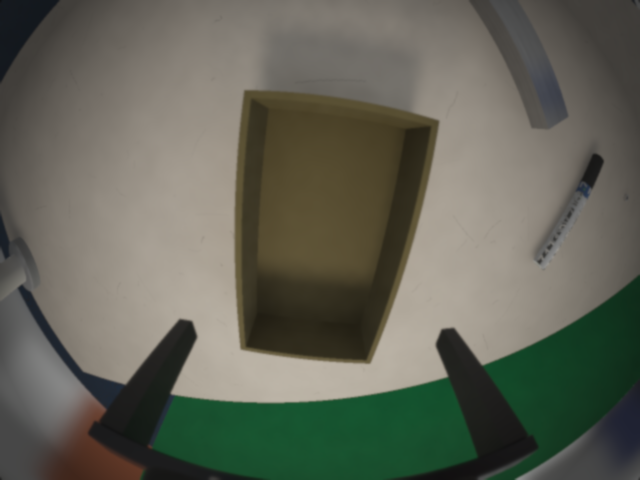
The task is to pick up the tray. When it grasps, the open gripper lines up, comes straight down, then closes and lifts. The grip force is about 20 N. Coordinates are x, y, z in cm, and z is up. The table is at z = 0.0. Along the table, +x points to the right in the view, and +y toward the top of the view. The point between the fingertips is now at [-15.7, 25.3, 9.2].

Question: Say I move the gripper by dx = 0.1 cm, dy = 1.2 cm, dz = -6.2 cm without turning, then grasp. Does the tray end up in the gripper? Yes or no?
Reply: Yes
